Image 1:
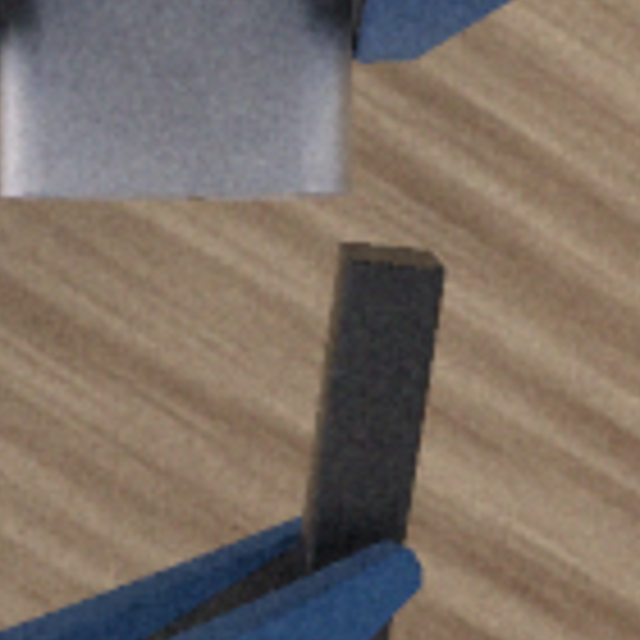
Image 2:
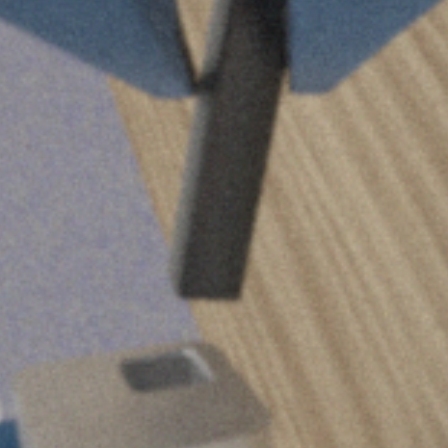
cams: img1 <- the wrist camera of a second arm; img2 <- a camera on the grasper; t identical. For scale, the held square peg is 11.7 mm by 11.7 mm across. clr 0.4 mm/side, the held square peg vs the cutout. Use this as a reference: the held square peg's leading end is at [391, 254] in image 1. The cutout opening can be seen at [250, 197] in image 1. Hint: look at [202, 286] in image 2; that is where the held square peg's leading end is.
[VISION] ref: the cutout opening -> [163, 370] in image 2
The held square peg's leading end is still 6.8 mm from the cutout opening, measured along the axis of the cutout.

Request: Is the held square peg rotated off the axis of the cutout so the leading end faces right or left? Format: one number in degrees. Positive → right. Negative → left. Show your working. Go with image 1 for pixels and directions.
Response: Leading end at [391, 254]
30 mm back along its center line: [357, 494]
If it were straight, that would be at [394, 507]
The difference has a component of 35.3 px left
At about 8.35 px/mm, that's 35.3 / 8.35 = 4.2 mm
Its back end leans asin(4.2 / 30) = 8° that way, so its leading end points right
Final answer: 8
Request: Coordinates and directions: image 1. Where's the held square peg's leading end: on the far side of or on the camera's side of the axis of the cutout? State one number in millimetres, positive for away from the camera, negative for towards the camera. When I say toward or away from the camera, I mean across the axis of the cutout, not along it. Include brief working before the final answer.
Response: Image 1: leading end at [391, 254], cutout at [250, 197]
Image 2: leading end at [202, 286], cutout at [163, 370]
Let g be the gap along the axis, d the offset away from image 1's camera, and s the offset to the right in image 1
s ≈ 16.0 mm
In image 1 it looks 7.0 mm out along the axis: 1.0 g + 0.02 d = 7.0
In image 2 it looks 7.9 mm across the axis (right is positive): 0.96 d - 0.27 s = 7.9
Solving: g = 6.7 mm, d = 12.7 mm
Final answer: 12.7
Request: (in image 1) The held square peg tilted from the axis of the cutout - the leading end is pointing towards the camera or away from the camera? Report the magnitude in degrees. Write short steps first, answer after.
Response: If it were straight, the held square peg would be seen about 91° from end-on
It's seen about 101° from end-on
Its back end leans 101 - 91 = 10° away from the camera, so its leading end points towards the camera
Final answer: Towards, 10°
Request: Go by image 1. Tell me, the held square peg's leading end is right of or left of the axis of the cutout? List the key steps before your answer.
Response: Leading end at [391, 254], cutout at [250, 197]
Gap along the axis ≈ 6.8 mm
Pushed straight in, it lands at [390, 197]
Its miss has a component of 140.7 px right
Scale that way ≈ 8.78 px/mm
Offset = 140.7 / 8.78 = 16.0 mm
Final answer: Right
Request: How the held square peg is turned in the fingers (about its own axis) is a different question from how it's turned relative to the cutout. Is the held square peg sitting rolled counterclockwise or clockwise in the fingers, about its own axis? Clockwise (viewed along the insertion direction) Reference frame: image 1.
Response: Counterclockwise
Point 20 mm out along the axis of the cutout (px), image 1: [252, 378]
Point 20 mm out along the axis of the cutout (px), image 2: [155, 253]
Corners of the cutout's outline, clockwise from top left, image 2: [117, 361], [190, 349], [212, 379], [135, 393]
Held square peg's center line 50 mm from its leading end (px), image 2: [254, 8]
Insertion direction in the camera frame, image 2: [0.03, 0.98, 0.20]
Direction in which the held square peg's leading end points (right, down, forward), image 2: [-0.18, 0.95, 0.26]
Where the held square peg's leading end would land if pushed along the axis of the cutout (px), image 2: [204, 322]
